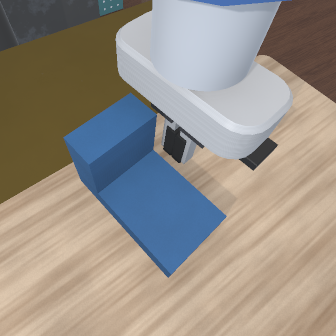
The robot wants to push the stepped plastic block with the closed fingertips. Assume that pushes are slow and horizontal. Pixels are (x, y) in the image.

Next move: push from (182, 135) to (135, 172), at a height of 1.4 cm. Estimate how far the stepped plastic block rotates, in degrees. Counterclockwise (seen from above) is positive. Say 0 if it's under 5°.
11
